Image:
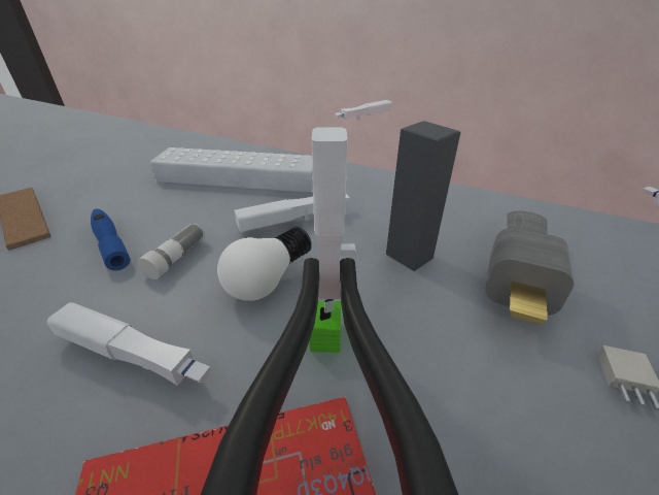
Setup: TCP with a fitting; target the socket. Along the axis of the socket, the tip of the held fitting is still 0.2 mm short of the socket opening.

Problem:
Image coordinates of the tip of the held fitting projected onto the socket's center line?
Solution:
(325,313)
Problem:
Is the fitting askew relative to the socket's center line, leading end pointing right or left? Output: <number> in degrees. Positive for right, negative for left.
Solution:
0
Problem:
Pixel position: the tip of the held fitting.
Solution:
(329,307)
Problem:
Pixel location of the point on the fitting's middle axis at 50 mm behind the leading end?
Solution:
(329,212)
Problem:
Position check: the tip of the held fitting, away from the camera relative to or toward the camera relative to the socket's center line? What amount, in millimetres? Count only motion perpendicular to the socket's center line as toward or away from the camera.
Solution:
away, 3.8 mm
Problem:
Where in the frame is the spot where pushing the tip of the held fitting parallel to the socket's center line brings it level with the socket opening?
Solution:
(329,307)
